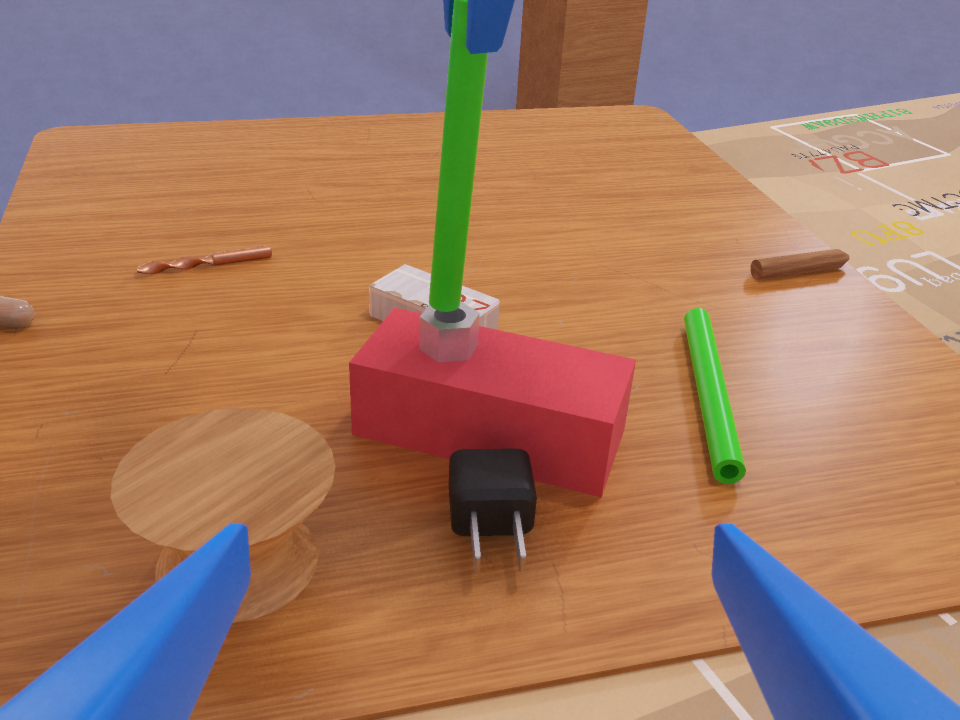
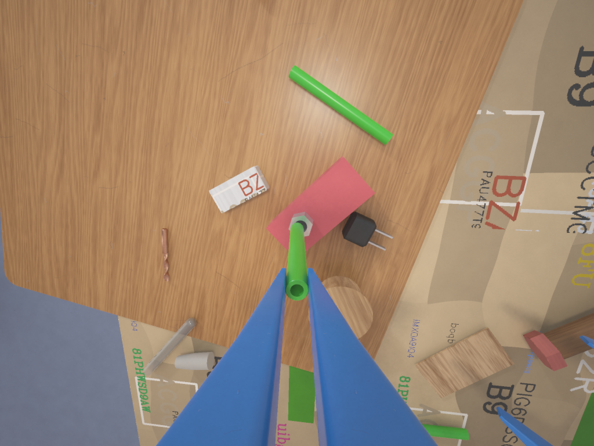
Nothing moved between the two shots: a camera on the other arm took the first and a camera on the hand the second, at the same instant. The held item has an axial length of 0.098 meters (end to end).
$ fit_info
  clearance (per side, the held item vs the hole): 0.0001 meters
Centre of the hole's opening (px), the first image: (449, 314)
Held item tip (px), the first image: (444, 302)
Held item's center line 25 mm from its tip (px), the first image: (450, 237)
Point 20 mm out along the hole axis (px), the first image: (451, 260)
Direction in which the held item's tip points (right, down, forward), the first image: [-0.10, 0.77, 0.63]
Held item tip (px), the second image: (296, 228)
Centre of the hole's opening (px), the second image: (300, 226)
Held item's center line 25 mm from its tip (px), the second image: (296, 238)
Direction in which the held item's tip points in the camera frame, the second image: [0.00, -0.26, 0.97]
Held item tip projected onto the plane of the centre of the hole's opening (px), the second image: (297, 227)
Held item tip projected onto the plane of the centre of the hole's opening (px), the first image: (444, 311)
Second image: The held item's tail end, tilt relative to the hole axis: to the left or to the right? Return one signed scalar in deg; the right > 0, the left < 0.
5
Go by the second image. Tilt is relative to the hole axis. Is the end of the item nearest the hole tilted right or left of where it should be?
left
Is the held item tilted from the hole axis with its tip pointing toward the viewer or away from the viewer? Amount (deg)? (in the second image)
2° away
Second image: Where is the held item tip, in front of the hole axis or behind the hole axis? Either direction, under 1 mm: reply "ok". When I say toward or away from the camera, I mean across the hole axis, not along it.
Behind
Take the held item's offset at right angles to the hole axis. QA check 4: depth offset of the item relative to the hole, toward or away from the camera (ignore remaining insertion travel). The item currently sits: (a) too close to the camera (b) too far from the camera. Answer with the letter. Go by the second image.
b
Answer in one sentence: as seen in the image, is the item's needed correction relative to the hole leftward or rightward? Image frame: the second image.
Its needed correction is rightward.
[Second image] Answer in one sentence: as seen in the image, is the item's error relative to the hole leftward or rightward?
Its error is leftward.
